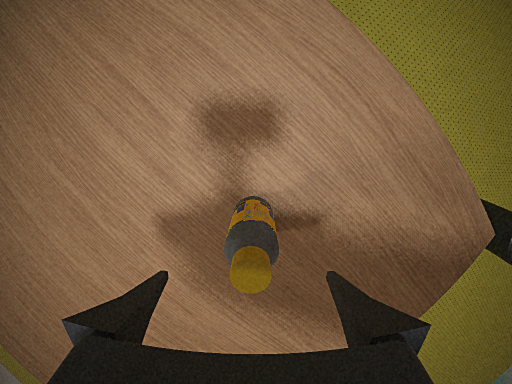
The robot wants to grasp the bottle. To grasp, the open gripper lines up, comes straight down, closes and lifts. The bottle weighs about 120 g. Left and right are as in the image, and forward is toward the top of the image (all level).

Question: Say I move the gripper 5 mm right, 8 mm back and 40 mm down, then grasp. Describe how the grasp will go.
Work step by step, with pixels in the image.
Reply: Open fingertips: [191, 256] and [319, 255]
Their height above the table: 106 mm
Way in: clear.
The fingers overlap it by 24 mm from their tips.
Width at the pads: 29 mm
Once gripped, the pads press on it about 15° from head-on.
Weight: about 120 g
Center of mass: [252, 234], 2 mm horizontally from the middle of where it's gripped
The pads can hold that.
Answer: It's held firmly, and lifts cleanly.

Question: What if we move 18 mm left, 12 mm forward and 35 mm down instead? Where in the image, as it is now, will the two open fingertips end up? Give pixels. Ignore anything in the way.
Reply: [157, 233] and [291, 234]

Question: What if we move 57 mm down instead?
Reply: [189, 237] and [309, 237]
